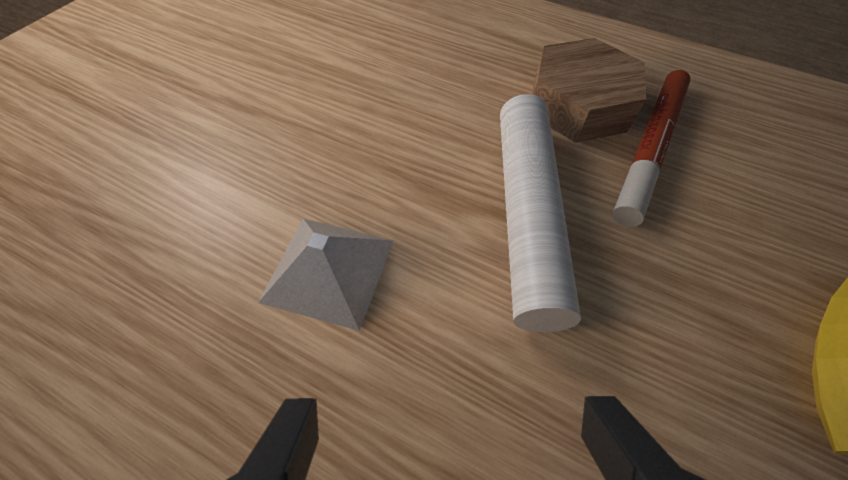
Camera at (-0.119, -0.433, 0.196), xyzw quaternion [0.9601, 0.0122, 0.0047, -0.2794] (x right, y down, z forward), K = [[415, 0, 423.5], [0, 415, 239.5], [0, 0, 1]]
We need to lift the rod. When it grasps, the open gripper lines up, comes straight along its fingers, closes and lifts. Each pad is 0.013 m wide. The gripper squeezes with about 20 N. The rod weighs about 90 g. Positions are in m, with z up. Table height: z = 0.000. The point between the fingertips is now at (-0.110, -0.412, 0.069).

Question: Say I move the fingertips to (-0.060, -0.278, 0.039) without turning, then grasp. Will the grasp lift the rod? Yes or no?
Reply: No
